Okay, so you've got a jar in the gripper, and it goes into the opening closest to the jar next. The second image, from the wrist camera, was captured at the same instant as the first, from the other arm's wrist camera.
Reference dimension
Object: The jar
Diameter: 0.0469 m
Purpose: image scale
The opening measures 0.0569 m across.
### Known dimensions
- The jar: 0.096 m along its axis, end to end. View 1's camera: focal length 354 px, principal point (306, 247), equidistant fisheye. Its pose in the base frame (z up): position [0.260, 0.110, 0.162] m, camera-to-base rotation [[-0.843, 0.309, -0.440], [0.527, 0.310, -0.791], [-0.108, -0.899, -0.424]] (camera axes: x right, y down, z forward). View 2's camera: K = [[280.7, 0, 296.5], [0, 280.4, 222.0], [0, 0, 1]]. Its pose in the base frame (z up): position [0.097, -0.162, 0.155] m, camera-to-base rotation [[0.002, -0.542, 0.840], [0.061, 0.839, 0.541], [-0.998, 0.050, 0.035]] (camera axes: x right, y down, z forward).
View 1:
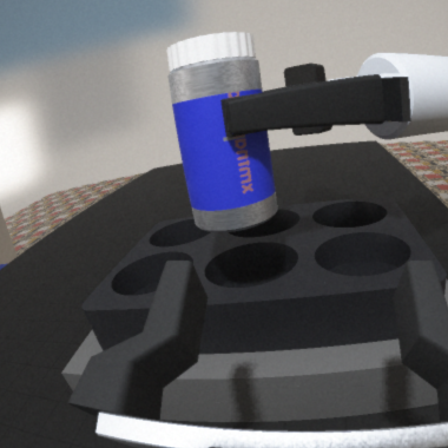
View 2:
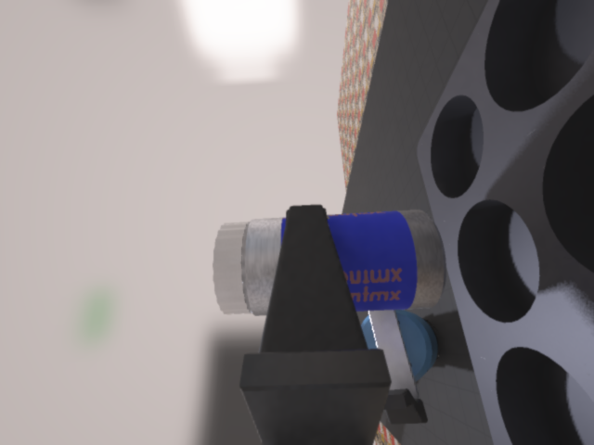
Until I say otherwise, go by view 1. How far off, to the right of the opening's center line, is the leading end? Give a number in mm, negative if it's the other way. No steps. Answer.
-3.0
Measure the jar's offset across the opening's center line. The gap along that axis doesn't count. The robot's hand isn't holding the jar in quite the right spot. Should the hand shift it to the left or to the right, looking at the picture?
It should shift it to the right.
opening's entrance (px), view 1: (250, 262)
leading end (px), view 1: (236, 217)
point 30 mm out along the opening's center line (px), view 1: (241, 215)
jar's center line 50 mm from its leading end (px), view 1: (221, 128)
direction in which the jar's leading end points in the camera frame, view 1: [0.10, 0.90, 0.42]
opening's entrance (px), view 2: (489, 259)
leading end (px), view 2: (424, 257)
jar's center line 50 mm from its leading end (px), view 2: (321, 262)
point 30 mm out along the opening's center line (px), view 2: (425, 262)
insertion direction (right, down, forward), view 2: [1.00, -0.05, -0.03]
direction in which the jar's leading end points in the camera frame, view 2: [1.00, -0.06, -0.03]
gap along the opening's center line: 29.5 mm
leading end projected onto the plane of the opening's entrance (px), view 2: (486, 254)
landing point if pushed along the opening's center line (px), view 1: (246, 263)
